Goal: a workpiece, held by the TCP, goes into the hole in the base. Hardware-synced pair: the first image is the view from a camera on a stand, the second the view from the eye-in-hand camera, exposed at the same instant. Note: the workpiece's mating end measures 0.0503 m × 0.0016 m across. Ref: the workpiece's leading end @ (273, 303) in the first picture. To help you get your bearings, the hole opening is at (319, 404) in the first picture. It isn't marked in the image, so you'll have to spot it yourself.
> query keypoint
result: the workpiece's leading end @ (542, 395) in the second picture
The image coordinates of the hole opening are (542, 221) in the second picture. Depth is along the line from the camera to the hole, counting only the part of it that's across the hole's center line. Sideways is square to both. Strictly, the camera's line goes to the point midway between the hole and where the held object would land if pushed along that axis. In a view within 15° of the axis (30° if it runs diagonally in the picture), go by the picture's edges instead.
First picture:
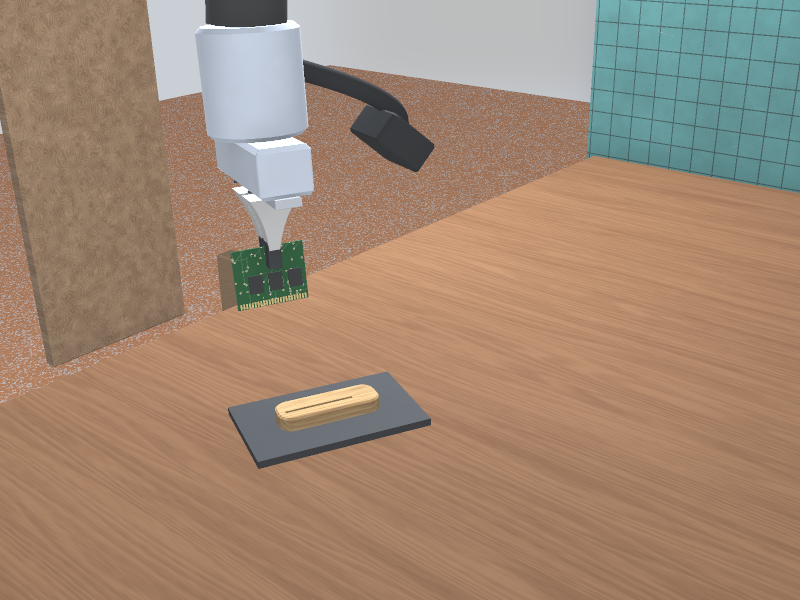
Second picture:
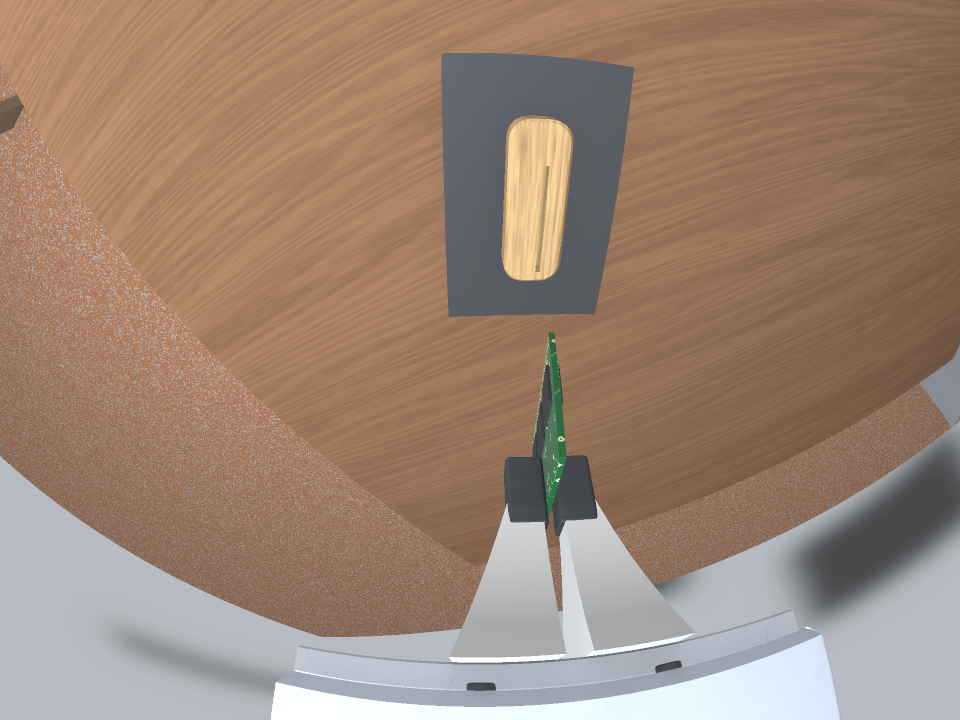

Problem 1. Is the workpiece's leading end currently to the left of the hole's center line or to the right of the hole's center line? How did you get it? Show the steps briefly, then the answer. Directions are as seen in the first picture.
Leading end at (273, 303), hole at (319, 404)
Gap along the axis ≈ 79.4 mm
Pushed straight in, it lands at (281, 403)
Its miss has a component of 37.3 px left
Scale that way ≈ 1.39 px/mm
Offset = 37.3 / 1.39 = 26.8 mm
Final answer: Left

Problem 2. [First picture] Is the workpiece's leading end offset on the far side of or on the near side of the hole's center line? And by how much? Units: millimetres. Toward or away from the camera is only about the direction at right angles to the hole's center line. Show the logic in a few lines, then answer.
The first picture: leading end at (273, 303), hole at (319, 404)
The second picture: leading end at (542, 395), hole at (542, 221)
Let g be the gap along the axis, d the offset away from the first picture's camera, and s the offset to the right in the first picture
s ≈ -26.8 mm
In the first picture it looks 71.0 mm out along the axis: 0.86 g + 0.5 d + 0.01 s = 71.0
In the second picture it looks 47.5 mm out along the axis: 0.43 g - 0.65 d - 0.63 s = 47.5
Solving: g = 79.6 mm, d = 5.6 mm
Final answer: Far side, 5.6 mm

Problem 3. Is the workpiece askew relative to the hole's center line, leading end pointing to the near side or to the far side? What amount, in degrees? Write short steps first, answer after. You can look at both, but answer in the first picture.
If it were straight, the workpiece would be seen about 66° from end-on
It's seen about 73° from end-on
Its rear end leans 73 - 66 = 7° to the far side, so its leading end points to the near side
Final answer: Near side, 7 degrees

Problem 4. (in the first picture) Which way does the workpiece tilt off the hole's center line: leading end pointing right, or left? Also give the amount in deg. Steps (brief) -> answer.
Leading end at (273, 303)
20 mm back along its center line: (270, 276)
If it were straight, that would be at (271, 277)
The difference has a component of 1.3 px left
At about 1.48 px/mm, that's 1.3 / 1.48 = 0.9 mm
Its rear end leans asin(0.9 / 20) = 3° that way, so its leading end points right
Final answer: Right, 3 degrees

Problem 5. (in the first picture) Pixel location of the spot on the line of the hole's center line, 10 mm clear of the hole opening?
(318, 392)

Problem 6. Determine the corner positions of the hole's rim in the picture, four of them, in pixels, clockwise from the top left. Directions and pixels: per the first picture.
(284, 411), (351, 396), (352, 397), (285, 413)

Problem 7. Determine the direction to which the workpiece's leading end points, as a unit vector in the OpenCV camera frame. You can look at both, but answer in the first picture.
[0.08, 0.95, 0.30]

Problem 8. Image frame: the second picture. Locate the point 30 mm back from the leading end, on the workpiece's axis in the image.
(545, 477)

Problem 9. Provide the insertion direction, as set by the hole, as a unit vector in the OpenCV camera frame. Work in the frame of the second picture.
[-0.07, -0.66, 0.75]

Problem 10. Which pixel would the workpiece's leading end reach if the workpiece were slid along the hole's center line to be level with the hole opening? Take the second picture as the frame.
(510, 269)

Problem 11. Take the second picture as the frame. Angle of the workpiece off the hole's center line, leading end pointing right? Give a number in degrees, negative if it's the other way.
7

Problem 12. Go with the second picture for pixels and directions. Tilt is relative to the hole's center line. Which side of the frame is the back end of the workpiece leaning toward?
Left
